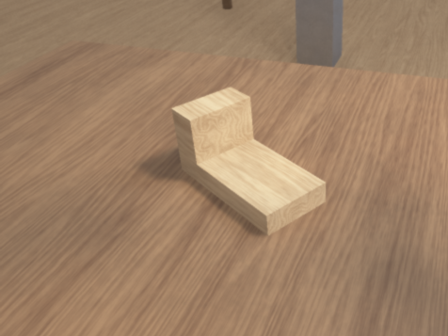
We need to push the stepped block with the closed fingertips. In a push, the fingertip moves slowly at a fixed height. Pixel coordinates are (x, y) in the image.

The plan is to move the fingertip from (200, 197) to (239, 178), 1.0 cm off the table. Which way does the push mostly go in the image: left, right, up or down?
right

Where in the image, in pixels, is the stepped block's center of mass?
(237, 157)

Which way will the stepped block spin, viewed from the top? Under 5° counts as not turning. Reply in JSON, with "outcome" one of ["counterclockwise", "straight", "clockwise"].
{"outcome": "counterclockwise"}
